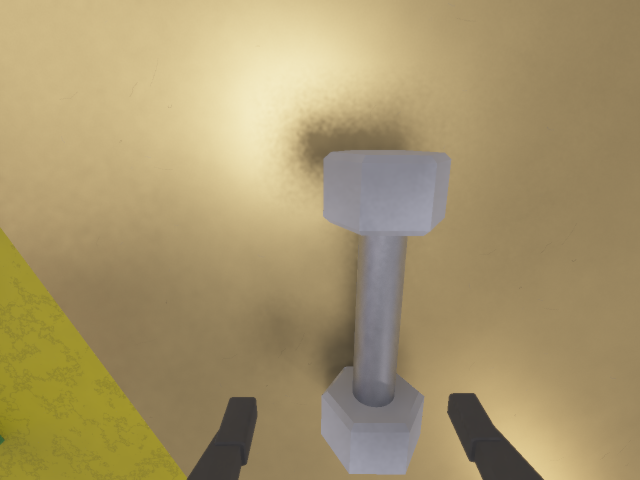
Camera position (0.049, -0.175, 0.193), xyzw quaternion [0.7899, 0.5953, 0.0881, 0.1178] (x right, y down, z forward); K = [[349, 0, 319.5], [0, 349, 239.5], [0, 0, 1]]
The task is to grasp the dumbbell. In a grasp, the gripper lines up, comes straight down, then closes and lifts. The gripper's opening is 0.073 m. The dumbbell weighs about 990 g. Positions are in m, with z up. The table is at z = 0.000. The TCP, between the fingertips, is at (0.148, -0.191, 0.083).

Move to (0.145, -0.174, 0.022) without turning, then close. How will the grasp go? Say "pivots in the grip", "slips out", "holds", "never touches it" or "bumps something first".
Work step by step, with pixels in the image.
Open fingertips: (304, 312) and (438, 309)
Their height above the table: 0.022 m
Way in: clear.
The fingers overlap it by 0.016 m from their tips.
Width at the pads: 0.024 m
Once gripped, the pads press on it head-on.
Weight: about 990 g
Center of mass: (378, 313), 0.000 m horizontally from the middle of where it's gripped
The pads can hold that.
Answer: holds

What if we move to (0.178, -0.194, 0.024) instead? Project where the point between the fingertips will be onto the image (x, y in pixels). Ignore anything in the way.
(351, 371)

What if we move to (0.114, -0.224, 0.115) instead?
(215, 422)

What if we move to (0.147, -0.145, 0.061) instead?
(450, 341)

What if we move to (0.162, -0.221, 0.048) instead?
(295, 388)

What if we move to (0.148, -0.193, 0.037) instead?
(340, 338)

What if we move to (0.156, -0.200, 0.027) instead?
(331, 344)
